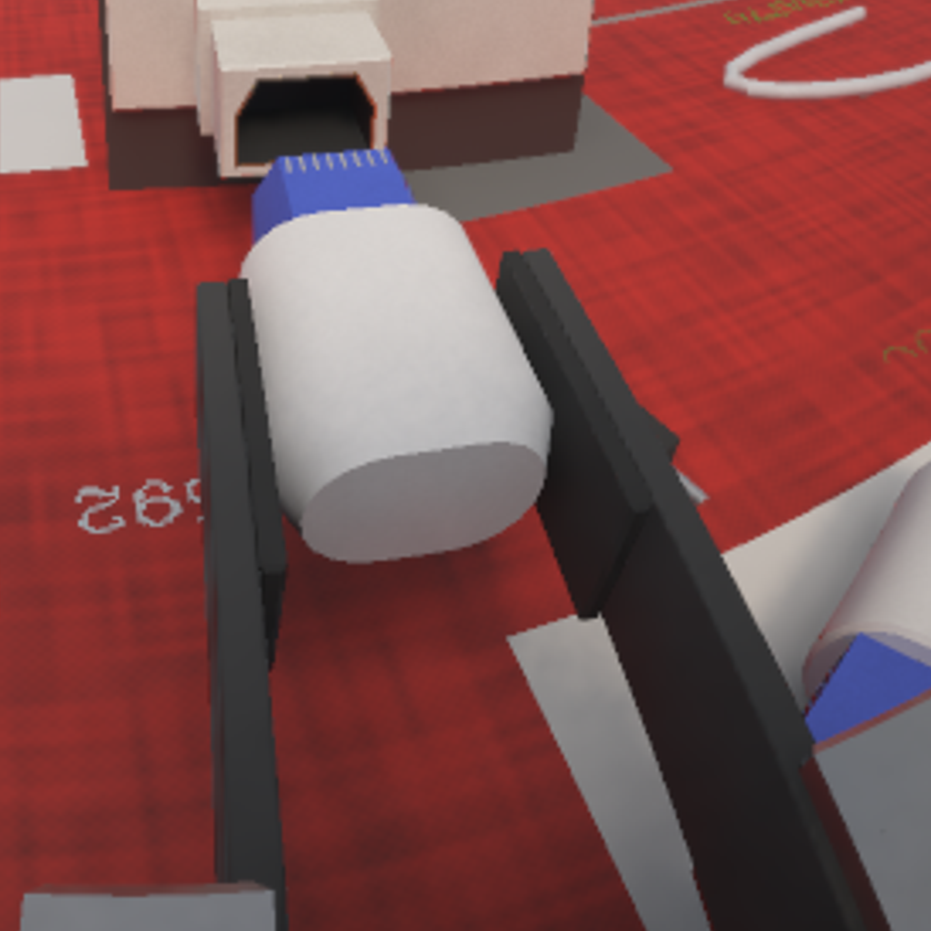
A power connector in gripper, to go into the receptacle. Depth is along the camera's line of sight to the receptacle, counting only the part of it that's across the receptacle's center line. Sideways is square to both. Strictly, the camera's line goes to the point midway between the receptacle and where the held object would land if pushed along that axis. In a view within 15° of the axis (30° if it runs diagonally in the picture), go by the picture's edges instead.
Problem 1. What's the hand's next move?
It's lined up and straight, so slide it straight in.
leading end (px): [330, 196]
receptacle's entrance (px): [305, 120]
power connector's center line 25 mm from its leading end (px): [369, 318]
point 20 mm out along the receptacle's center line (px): [329, 192]
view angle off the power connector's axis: 35°
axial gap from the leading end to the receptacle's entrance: 20.9 mm
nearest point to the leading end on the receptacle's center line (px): [330, 196]
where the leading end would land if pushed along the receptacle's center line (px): [305, 120]
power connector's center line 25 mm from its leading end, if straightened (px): [368, 318]
